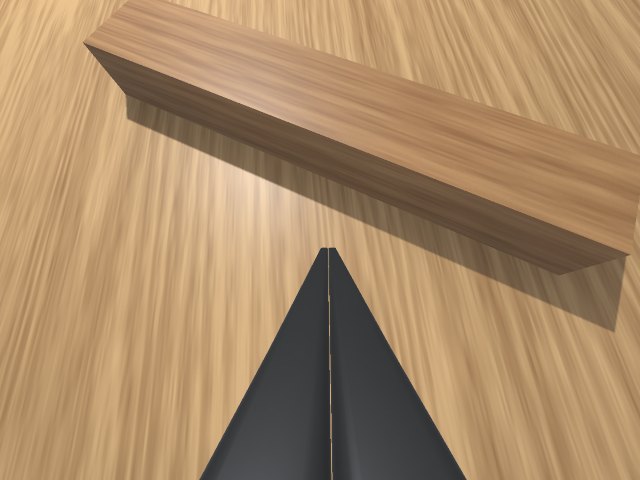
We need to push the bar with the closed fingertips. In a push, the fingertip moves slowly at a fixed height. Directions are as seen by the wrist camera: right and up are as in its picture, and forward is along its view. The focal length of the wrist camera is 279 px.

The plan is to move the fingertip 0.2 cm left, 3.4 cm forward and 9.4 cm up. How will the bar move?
It slides along with almost no turn.

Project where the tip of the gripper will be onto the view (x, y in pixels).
(321, 66)

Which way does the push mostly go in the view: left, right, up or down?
up

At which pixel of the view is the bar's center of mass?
(326, 118)

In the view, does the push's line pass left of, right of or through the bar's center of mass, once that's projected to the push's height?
Through it

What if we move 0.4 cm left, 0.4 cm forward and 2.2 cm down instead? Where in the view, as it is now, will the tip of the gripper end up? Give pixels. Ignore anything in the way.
(317, 313)
